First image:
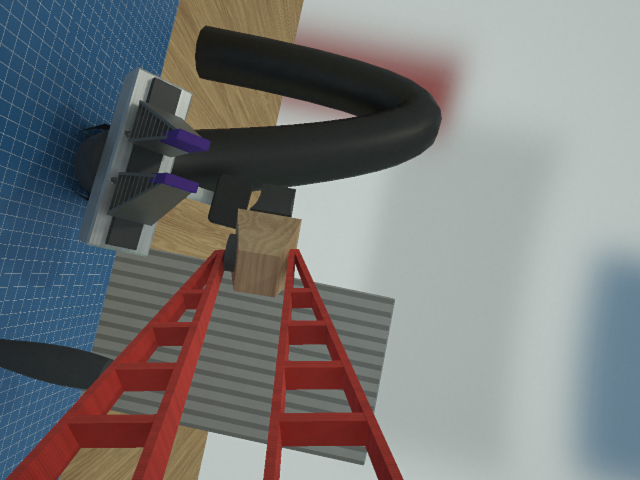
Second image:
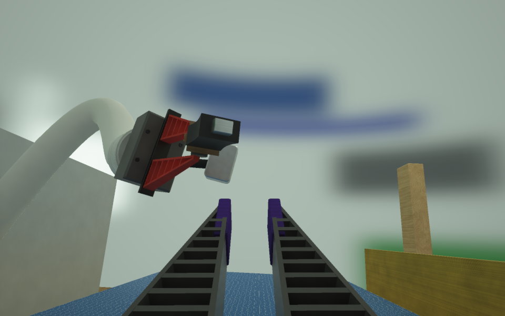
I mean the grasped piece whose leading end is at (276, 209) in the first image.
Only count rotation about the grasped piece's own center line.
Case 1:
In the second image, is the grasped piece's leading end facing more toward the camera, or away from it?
toward

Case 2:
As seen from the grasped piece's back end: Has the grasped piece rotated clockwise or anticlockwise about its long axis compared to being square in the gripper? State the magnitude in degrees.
11° clockwise

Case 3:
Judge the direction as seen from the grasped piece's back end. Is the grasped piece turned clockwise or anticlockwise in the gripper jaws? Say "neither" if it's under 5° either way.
clockwise

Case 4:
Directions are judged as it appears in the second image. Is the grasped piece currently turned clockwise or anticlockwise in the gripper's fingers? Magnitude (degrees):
11° anticlockwise

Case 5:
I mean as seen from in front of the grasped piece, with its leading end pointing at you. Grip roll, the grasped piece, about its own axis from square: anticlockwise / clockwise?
anticlockwise
